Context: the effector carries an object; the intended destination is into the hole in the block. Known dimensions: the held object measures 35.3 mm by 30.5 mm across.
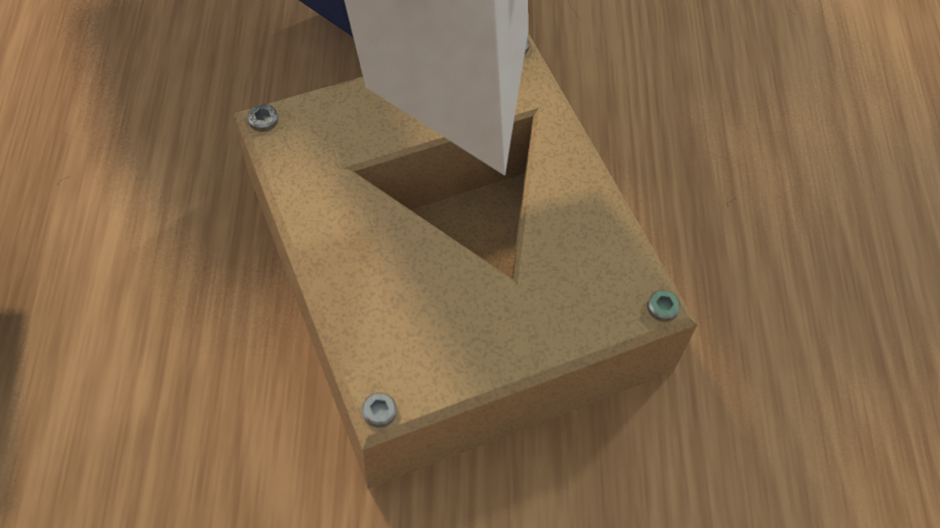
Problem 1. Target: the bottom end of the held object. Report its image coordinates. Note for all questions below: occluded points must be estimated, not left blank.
[466, 95]
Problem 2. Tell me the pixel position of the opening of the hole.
[467, 183]
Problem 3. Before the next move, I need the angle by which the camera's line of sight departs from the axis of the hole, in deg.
34.5
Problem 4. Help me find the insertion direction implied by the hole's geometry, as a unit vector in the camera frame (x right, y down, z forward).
[-0.04, 0.50, 0.87]
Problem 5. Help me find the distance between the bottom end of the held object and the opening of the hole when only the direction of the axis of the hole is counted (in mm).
26
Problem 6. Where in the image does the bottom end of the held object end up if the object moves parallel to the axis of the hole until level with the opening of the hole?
[461, 171]
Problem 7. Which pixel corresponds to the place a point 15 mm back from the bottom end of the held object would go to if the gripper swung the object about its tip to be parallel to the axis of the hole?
[469, 44]
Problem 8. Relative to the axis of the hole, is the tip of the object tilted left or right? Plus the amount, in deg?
5.8° right
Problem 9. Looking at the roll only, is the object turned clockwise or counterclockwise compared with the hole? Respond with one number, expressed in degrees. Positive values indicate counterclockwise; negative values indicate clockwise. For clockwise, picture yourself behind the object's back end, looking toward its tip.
-1.4
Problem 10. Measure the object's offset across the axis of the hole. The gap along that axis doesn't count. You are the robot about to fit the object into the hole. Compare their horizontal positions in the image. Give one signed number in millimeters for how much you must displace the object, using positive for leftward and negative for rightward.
-1 mm
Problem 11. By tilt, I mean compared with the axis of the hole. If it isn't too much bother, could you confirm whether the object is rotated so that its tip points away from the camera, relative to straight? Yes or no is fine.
Yes
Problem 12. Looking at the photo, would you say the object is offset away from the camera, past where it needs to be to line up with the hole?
Yes
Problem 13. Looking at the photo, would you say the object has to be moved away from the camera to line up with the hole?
No
